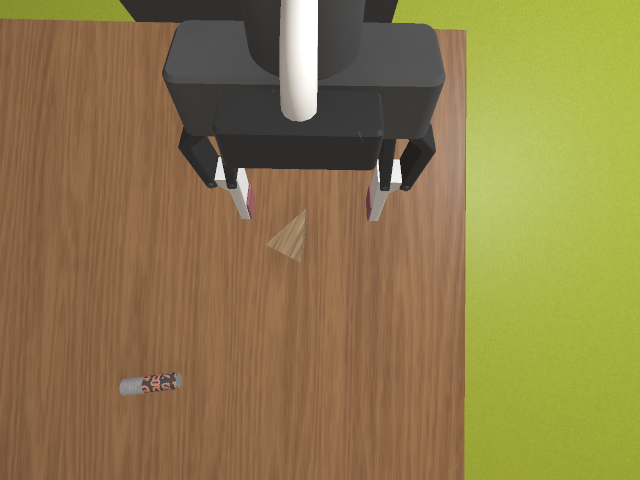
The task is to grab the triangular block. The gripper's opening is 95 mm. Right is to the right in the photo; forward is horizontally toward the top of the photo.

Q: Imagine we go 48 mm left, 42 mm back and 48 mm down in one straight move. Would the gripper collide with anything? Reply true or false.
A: true
